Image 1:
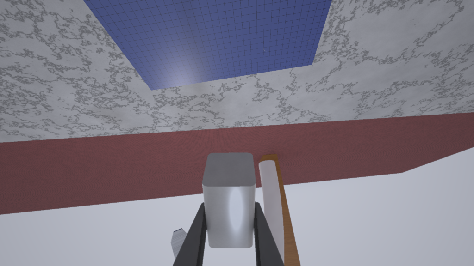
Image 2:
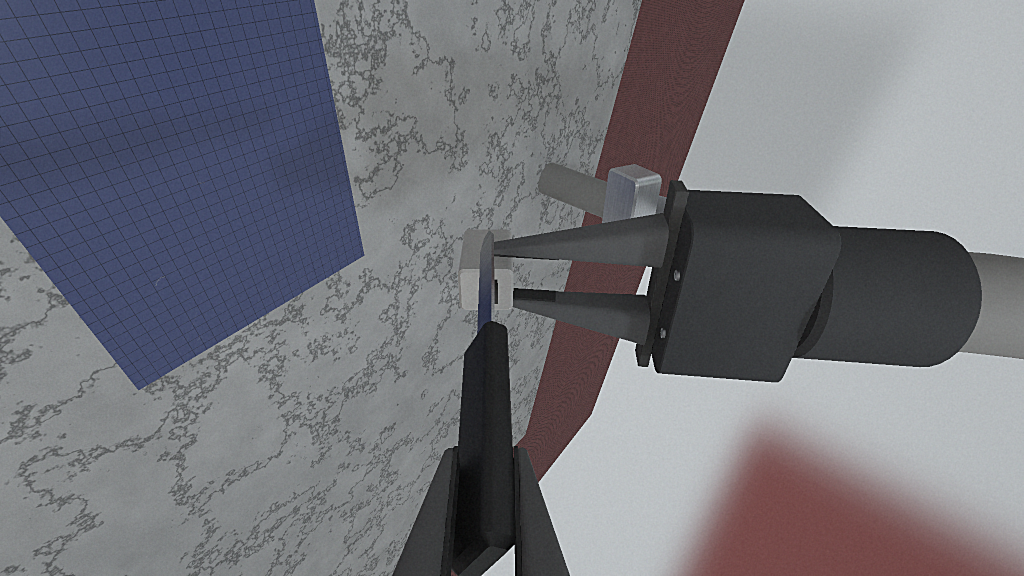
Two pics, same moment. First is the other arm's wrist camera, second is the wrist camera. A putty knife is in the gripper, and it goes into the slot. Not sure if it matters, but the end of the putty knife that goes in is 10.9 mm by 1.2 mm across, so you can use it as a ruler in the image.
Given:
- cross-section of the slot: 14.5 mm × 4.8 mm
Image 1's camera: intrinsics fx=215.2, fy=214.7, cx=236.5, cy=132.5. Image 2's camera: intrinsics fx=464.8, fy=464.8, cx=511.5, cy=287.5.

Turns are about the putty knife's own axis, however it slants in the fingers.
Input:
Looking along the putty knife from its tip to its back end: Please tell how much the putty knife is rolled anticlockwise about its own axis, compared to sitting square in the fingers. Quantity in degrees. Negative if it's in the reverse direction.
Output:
+29
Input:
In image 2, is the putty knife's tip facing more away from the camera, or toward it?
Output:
Away
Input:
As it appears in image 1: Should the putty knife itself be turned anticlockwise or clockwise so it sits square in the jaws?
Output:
Clockwise
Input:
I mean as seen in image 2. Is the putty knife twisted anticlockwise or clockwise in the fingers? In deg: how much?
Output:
Clockwise, 29°
